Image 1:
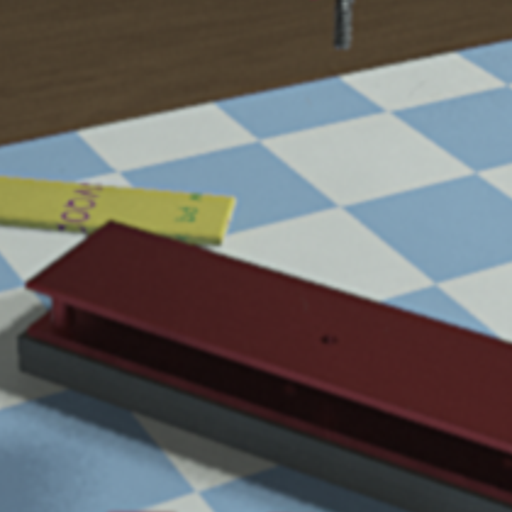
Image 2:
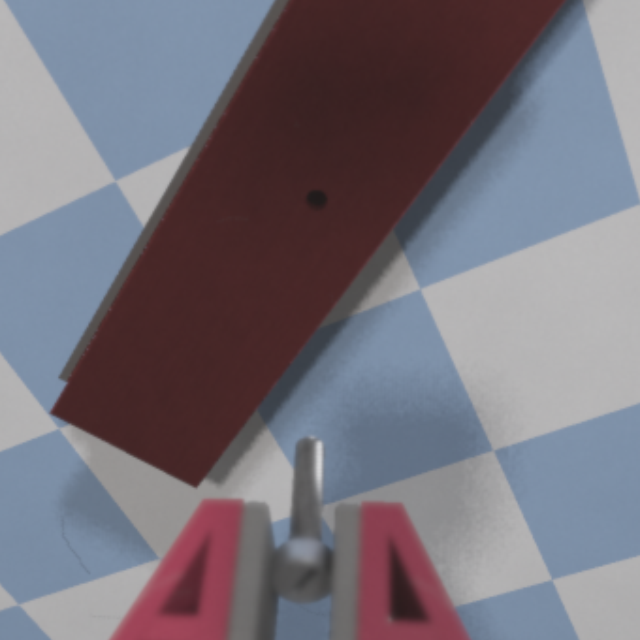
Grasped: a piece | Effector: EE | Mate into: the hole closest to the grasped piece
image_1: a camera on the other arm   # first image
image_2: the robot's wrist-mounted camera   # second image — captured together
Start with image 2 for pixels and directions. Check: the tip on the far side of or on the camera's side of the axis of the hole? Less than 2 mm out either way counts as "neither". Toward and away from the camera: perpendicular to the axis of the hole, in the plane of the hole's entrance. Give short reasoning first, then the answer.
Image 2: tip at x=310, y=446, hole at x=316, y=200
Image 1: tip at x=341, y=45, hole at x=329, y=339
Let g be the gap along the axis, d the offset away from image 2's camera, and s the offset to the right in image 2
s ≈ 3.4 mm
In image 2 it looks 24.2 mm out along the axis: 0.37 g + 0.93 d - 0.03 s = 24.2
In image 1 it looks 50.7 mm out along the axis: 0.84 g - 0.01 d - 0.55 s = 50.7
Solving: g = 62.6 mm, d = 1.2 mm
Final answer: neither
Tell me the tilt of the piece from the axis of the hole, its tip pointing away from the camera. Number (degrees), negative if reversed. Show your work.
If it were straight, the piece would be seen about 37° from end-on
It's seen about 38° from end-on
Its back end leans 38 - 37 = 1° away from the camera, so its tip points towards the camera
Final answer: -1
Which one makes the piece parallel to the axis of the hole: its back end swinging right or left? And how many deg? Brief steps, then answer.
Tip at x=310, y=446
10 mm back along its center line: x=306, y=513
If it were straight, that would be at x=302, y=512
The difference has a component of 4.1 px right
At about 10.79 px/mm, that's 4.1 / 10.79 = 0.4 mm
Its back end leans asin(0.4 / 10) = 2° that way, so its tip points left
Final answer: 2° left
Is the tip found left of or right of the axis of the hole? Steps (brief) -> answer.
Tip at x=310, y=446, hole at x=316, y=200
Gap along the axis ≈ 62.8 mm
Pushed straight in, it lands at x=337, y=208
Its miss has a component of 21.6 px right
Scale that way ≈ 6.29 px/mm
Offset = 21.6 / 6.29 = 3.4 mm
Final answer: right
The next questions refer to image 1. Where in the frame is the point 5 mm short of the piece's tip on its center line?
x=342, y=18
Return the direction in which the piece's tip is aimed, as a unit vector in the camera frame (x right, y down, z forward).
[-0.01, 0.81, 0.59]
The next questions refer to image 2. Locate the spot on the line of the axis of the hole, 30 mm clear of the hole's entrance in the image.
x=302, y=286
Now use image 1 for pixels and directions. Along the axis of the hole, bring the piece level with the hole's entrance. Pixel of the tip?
x=323, y=349
